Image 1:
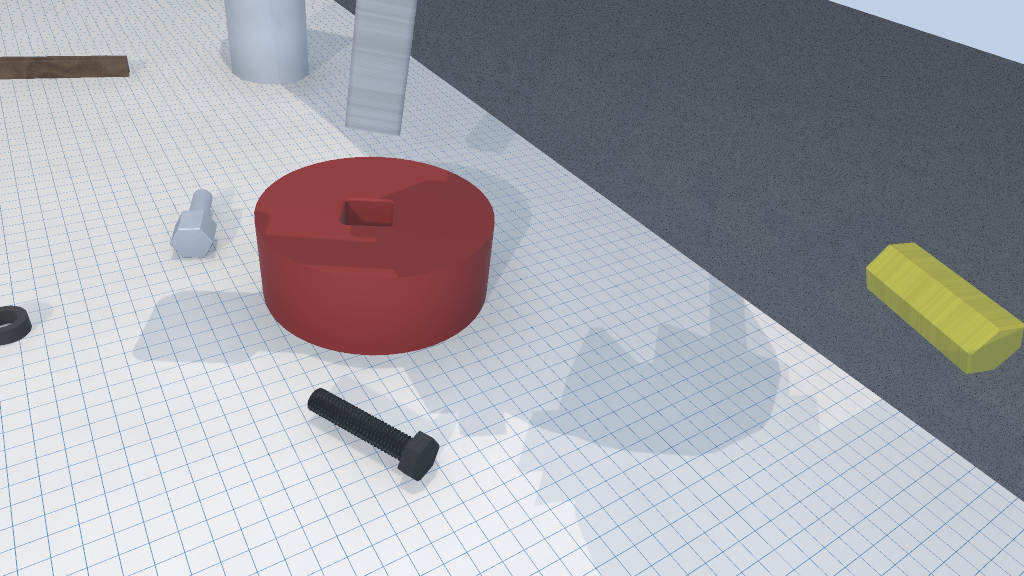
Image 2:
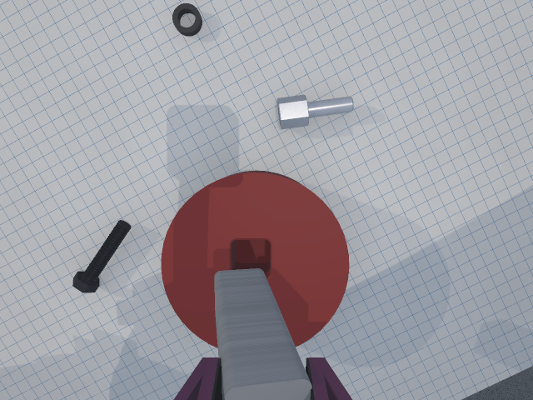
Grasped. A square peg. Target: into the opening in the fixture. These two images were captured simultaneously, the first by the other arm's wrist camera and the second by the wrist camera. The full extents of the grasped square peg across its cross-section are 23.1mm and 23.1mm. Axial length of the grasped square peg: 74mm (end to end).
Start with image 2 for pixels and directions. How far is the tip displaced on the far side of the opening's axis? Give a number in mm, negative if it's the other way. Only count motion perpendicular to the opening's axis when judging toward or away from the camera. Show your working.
Image 2: tip at (239, 292), opening at (250, 259)
Image 1: tip at (373, 125), opening at (368, 211)
Let g be the gap along the axis, d the offset away from image 2's camera, and s the offset to the right in image 2
s ≈ -2.7 mm
In image 2 it looks 15.9 mm out along the axis: 0.28 g + 0.96 d + 0.02 s = 15.9
In image 1 it looks 37.1 mm out along the axis: 0.86 g - 0.13 d + 0.49 s = 37.1
Solving: g = 45.2 mm, d = 3.4 mm
=> +3.4
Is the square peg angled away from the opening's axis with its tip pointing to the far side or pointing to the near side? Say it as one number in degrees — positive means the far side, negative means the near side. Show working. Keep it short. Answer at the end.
Tip at (239, 292)
50 mm back along its center line: (255, 362)
If it were straight, that would be at (228, 349)
The difference has a component of 9.3 px to the far side
At about 2.88 px/mm, that's 9.3 / 2.88 = 3.2 mm
Its back end leans asin(3.2 / 50) = 4° that way, so its tip points to the near side
=> -4
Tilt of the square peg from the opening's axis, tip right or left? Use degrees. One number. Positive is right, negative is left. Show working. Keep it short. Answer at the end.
Tip at (239, 292)
50 mm back along its center line: (255, 362)
If it were straight, that would be at (228, 349)
The difference has a component of 29.4 px right
At about 3.04 px/mm, that's 29.4 / 3.04 = 9.7 mm
Its back end leans asin(9.7 / 50) = 11° that way, so its tip points left
=> -11
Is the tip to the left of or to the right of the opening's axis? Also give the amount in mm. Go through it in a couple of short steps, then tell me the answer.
Tip at (239, 292), opening at (250, 259)
Gap along the axis ≈ 45.2 mm
Pushed straight in, it lands at (245, 264)
Its miss has a component of 4.6 px left
Scale that way ≈ 1.69 px/mm
Offset = 4.6 / 1.69 = 2.7 mm
=> 2.7 mm left
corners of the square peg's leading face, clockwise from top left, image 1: (348, 115), (401, 123), (400, 136), (344, 127)
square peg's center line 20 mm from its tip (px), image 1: (378, 78)
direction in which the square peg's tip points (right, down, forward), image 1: [-0.19, 0.89, 0.41]
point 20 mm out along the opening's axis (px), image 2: (249, 270)
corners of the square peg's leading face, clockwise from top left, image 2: (214, 271), (264, 268), (263, 313), (215, 317)
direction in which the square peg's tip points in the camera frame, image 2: [-0.18, -0.21, 0.96]
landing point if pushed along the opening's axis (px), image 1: (374, 215)
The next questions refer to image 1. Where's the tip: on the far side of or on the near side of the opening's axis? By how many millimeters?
3.5 mm to the near side
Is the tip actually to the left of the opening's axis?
no
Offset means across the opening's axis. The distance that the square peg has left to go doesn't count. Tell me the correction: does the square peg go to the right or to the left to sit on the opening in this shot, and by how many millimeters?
To the left, 2.7 millimeters
